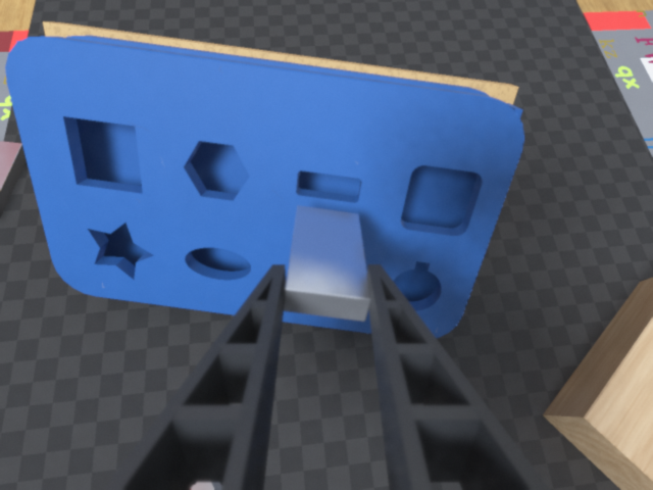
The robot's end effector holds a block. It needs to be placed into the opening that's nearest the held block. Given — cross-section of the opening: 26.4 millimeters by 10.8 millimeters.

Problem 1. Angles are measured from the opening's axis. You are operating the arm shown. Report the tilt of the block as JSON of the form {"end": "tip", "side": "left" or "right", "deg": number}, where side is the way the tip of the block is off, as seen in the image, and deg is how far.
{"end": "tip", "side": "left", "deg": 4}
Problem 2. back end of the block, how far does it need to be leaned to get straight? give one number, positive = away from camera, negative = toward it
-3°
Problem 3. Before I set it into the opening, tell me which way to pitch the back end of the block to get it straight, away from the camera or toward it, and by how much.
Toward the camera by 3°
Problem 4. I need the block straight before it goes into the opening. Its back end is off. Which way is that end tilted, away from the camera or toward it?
Away from the camera.
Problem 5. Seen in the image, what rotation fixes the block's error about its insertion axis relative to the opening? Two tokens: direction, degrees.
anticlockwise 2
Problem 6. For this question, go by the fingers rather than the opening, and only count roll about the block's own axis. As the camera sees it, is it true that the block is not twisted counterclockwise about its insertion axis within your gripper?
Yes
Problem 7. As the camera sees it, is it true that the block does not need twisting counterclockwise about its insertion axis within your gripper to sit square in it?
No
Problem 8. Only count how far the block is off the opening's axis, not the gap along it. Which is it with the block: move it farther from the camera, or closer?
Move it closer to the camera, 7.6 mm.
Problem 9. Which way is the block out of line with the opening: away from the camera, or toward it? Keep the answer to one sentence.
It is out of line away from the camera.
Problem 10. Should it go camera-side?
Yes.
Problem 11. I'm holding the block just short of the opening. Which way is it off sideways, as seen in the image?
Right.
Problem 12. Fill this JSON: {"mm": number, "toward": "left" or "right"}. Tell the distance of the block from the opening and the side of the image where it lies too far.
{"mm": 1.2, "toward": "right"}
